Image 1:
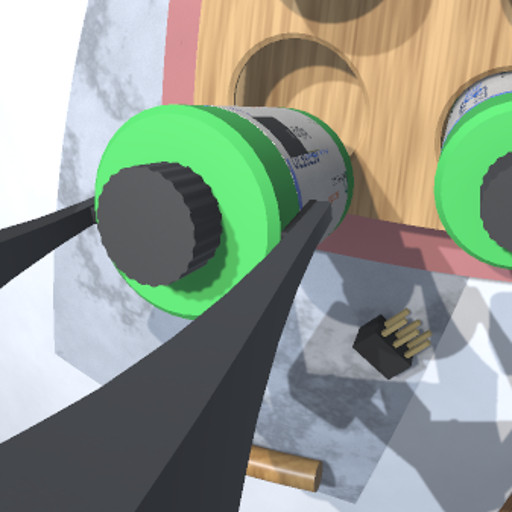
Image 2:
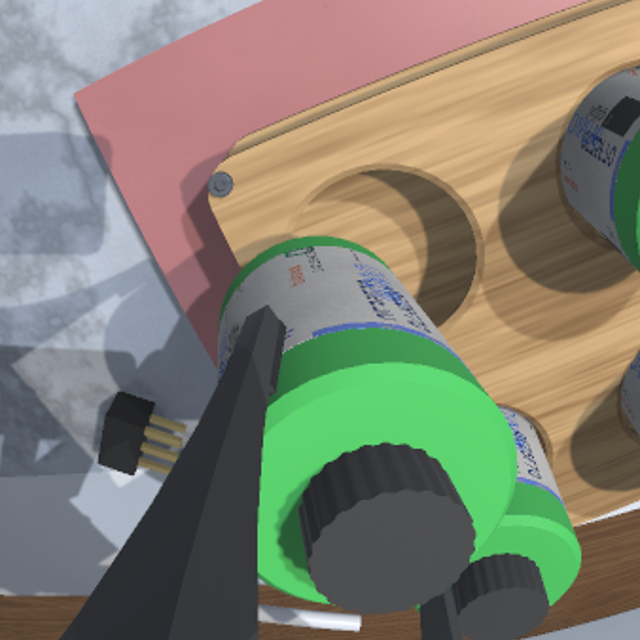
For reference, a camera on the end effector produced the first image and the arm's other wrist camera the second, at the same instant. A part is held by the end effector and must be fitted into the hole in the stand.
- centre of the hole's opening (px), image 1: (295, 109)
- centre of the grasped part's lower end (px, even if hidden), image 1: (286, 177)
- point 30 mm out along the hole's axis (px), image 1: (263, 128)
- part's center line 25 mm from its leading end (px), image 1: (259, 187)
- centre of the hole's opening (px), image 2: (382, 264)
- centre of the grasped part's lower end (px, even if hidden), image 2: (313, 325)
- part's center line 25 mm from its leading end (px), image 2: (328, 368)
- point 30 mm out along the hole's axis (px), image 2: (389, 314)
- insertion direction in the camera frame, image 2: [0.01, -0.34, 0.94]
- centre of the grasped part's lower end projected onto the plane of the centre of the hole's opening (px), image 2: (316, 302)
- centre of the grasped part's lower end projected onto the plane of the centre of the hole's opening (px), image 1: (299, 166)
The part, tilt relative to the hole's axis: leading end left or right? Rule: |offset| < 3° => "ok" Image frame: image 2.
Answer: left
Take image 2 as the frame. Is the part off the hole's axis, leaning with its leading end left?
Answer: yes
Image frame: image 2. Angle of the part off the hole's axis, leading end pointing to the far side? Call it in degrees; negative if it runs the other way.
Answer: 5
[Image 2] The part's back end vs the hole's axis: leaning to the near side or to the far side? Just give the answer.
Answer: near side
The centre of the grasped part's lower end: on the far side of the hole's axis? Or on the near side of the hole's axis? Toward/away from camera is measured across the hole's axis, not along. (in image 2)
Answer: far side
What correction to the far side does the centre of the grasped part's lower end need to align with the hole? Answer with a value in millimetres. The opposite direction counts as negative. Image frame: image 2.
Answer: -11
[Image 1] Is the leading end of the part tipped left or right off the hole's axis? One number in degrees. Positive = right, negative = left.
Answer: -1
